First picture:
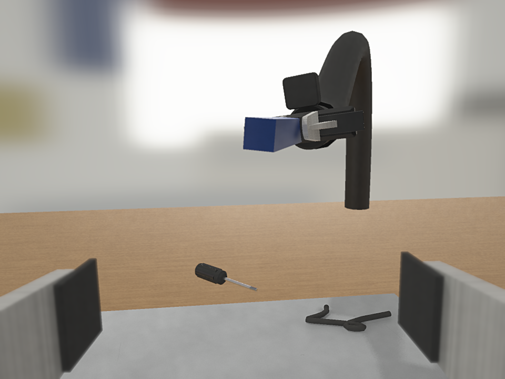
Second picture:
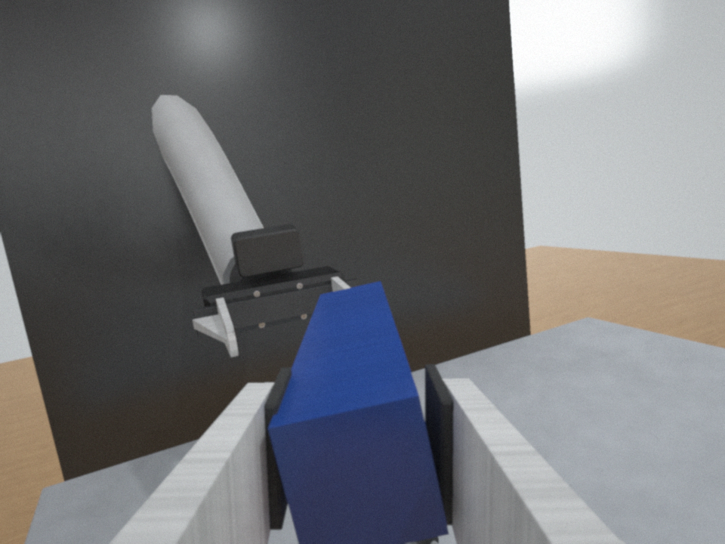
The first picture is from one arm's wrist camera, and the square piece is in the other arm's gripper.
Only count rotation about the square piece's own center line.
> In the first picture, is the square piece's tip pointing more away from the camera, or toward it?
toward
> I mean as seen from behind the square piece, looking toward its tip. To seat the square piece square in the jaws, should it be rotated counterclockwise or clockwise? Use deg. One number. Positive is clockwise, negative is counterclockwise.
+12
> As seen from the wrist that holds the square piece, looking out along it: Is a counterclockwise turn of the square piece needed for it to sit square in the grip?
no
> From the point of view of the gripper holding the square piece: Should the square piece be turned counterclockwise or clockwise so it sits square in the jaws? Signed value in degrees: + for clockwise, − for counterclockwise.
+12
